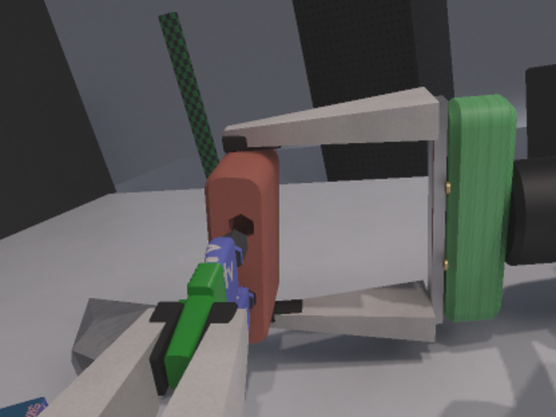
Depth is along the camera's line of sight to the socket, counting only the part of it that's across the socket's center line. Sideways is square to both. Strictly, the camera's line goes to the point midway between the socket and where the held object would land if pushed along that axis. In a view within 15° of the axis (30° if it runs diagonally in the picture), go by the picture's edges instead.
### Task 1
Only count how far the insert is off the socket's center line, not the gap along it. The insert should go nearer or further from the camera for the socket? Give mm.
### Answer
Further, 4.5 mm.

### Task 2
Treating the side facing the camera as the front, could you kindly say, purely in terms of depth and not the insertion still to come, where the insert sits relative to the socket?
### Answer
In front of it
